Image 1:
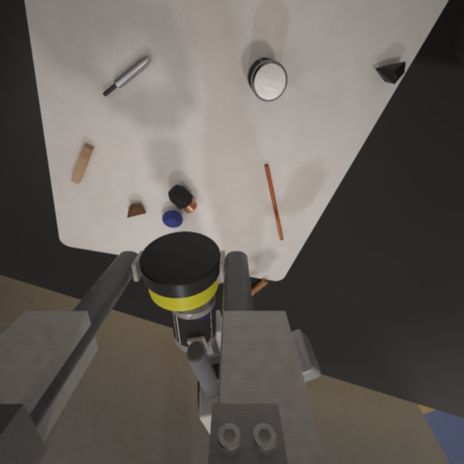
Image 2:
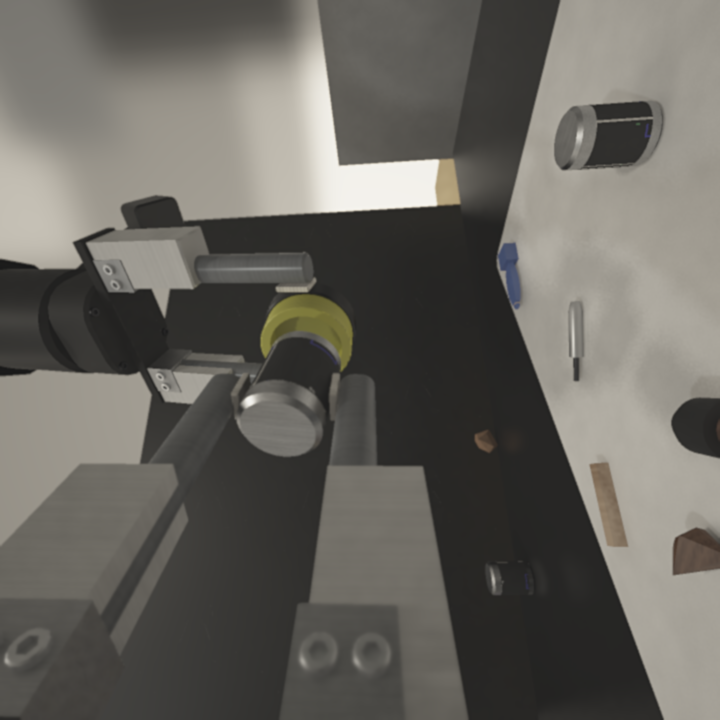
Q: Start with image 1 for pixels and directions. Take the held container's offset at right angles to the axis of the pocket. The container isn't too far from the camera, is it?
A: Yes, it is.
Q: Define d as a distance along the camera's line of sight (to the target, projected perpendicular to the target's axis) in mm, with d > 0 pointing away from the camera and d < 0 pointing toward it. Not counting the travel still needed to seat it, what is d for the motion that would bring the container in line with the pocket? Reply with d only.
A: -1.9
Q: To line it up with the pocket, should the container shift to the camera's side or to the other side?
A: the camera's side
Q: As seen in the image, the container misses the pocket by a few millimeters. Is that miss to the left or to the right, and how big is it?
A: To the right, 3.9 mm
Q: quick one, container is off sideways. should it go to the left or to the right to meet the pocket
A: to the left
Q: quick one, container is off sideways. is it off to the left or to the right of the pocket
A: to the right
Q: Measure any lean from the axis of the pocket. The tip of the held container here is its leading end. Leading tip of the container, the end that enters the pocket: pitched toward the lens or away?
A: Away
